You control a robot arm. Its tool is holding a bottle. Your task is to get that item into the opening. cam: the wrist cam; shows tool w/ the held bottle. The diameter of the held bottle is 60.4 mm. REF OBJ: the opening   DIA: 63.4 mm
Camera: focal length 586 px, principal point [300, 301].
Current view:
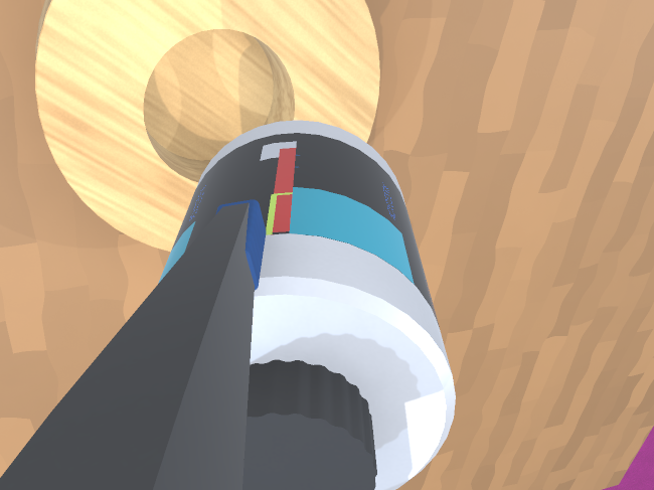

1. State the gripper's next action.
Swing the bottle's back end 21° right, pivoting on its leading end. Shift the bottle 1.3 mm right and 2.5 mm toward the top of the picture. Then push it straight in.
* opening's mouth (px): [222, 112]
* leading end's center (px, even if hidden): [298, 222]
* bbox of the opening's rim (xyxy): [143, 29, 294, 184]
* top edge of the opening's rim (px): [215, 29]
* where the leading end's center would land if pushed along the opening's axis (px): [219, 119]
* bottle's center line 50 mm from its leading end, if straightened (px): [375, 322]
